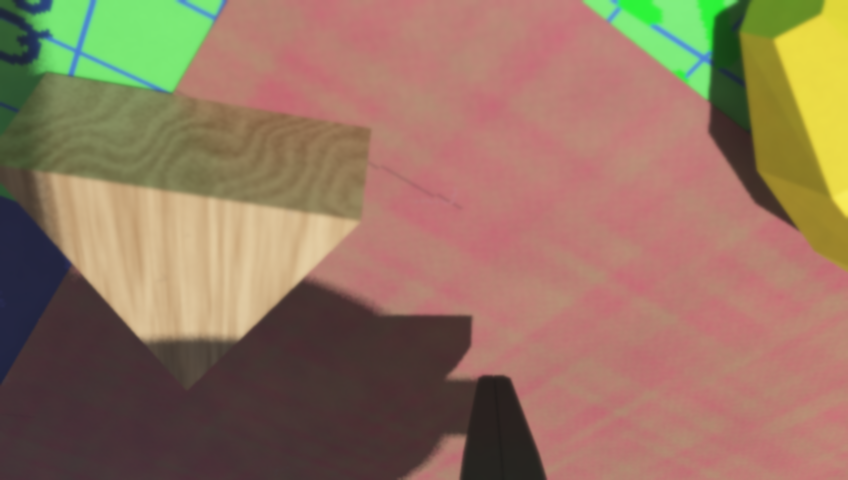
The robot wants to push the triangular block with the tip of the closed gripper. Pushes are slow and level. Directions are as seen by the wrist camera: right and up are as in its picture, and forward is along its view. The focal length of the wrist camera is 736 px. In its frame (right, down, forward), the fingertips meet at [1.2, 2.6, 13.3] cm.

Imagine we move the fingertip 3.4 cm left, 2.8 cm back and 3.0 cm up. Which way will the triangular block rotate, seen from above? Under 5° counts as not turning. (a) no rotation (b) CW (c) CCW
c
